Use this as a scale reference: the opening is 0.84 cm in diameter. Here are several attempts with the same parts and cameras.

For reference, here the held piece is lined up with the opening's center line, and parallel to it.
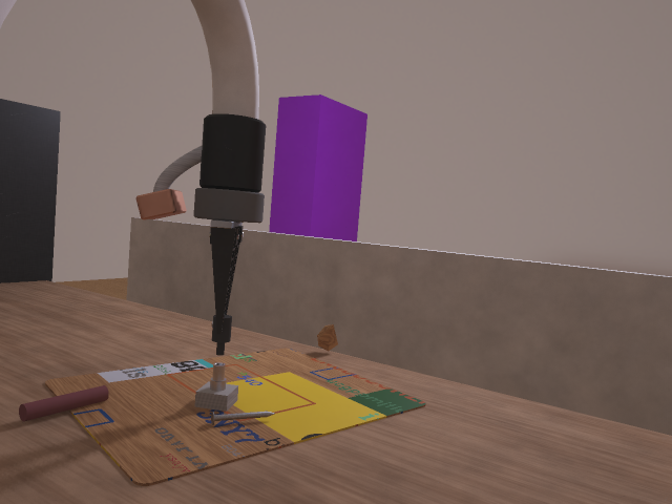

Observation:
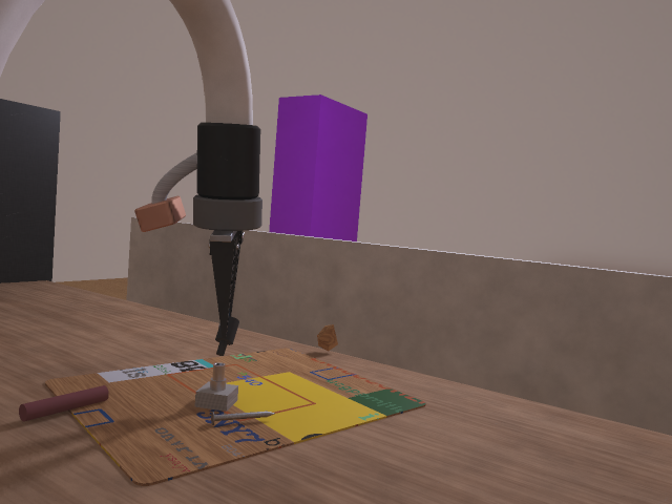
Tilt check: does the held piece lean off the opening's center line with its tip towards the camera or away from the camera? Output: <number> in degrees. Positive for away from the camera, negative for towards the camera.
-32
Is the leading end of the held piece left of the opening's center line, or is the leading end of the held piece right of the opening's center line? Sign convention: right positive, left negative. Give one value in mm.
-0.2
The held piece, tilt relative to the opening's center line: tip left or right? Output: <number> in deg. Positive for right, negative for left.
-13
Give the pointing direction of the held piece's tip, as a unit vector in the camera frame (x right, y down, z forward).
[-0.19, 0.84, -0.50]

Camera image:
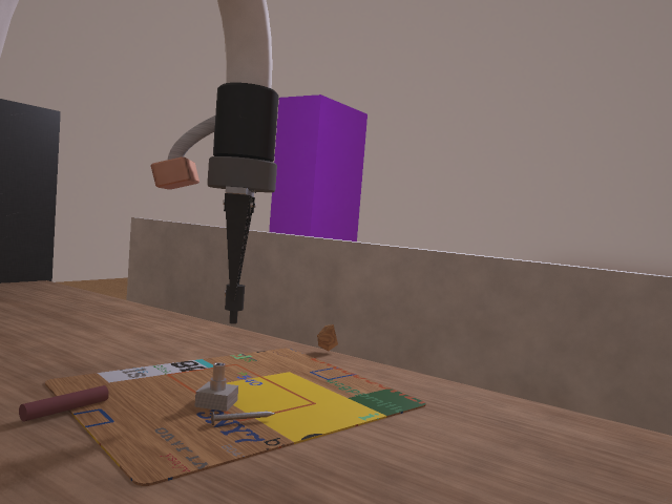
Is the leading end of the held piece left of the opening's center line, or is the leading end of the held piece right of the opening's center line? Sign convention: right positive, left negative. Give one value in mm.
10.9
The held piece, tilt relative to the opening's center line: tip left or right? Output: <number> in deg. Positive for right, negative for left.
0
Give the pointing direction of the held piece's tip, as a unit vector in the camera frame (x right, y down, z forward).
[-0.08, 1.00, 0.06]

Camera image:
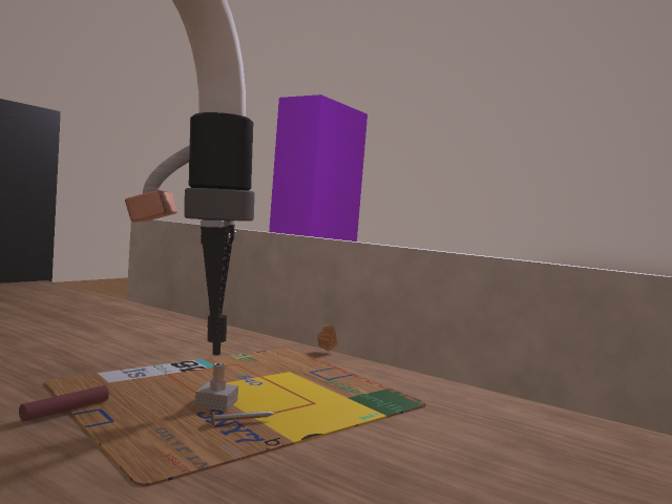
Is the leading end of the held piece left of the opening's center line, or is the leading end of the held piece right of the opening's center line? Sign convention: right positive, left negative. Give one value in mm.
-3.7
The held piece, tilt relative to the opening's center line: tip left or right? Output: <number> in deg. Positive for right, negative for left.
2
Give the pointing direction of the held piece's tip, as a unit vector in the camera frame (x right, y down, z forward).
[-0.04, 1.00, 0.07]
